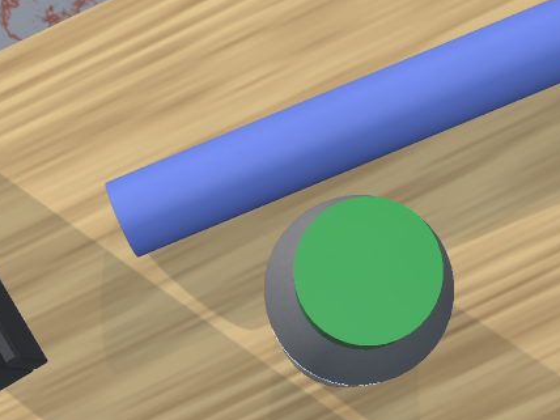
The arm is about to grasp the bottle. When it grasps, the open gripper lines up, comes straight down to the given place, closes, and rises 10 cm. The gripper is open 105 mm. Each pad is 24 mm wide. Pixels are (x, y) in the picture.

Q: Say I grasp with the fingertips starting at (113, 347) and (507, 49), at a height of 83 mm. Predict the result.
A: It slips out as the fingers close.
